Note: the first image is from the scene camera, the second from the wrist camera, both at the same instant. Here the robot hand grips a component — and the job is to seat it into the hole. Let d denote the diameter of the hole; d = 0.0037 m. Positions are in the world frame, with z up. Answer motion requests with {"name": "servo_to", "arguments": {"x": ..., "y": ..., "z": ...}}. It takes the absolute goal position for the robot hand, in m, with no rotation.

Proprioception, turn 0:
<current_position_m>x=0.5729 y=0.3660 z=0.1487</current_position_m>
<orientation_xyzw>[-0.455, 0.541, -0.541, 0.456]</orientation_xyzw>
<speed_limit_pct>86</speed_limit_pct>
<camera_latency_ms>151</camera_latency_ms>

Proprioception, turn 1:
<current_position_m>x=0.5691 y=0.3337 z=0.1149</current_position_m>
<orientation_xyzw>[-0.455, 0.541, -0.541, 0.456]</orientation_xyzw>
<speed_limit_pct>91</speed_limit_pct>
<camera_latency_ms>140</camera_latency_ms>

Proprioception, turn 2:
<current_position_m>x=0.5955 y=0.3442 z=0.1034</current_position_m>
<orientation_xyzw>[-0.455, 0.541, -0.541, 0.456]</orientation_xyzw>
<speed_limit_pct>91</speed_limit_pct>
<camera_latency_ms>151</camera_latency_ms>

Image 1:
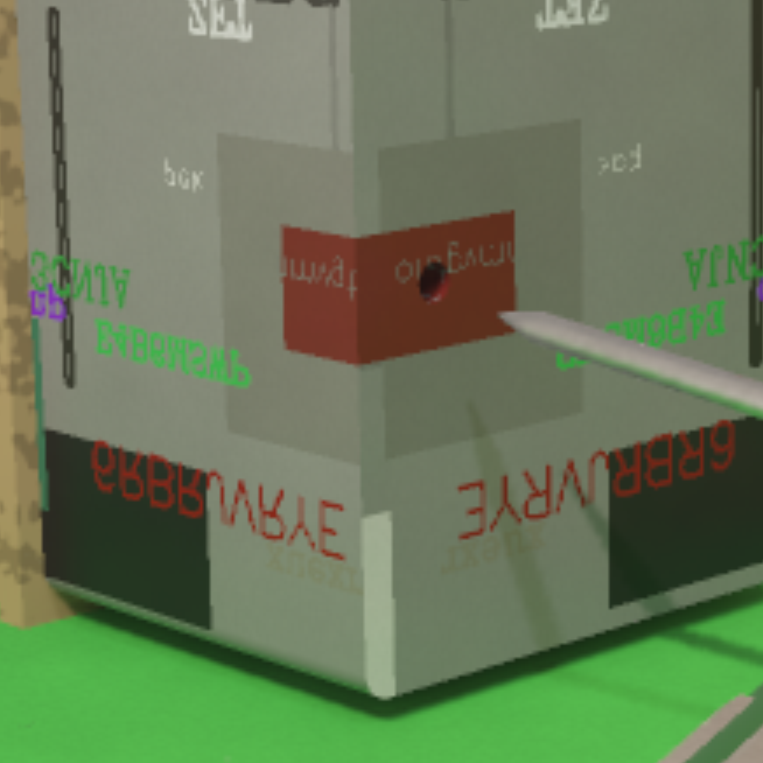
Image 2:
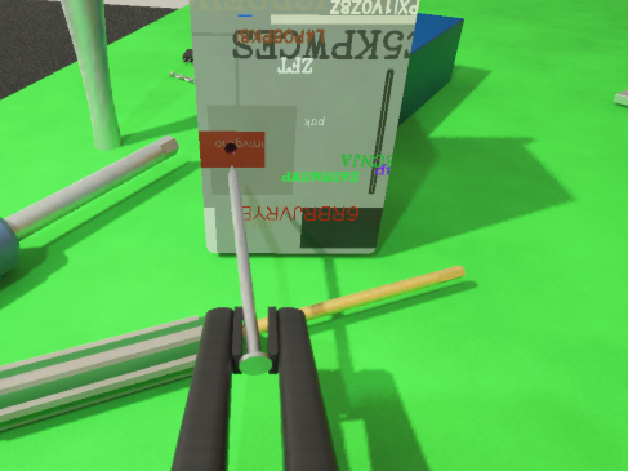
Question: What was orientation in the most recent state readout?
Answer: [-0.455, 0.541, -0.541, 0.456]
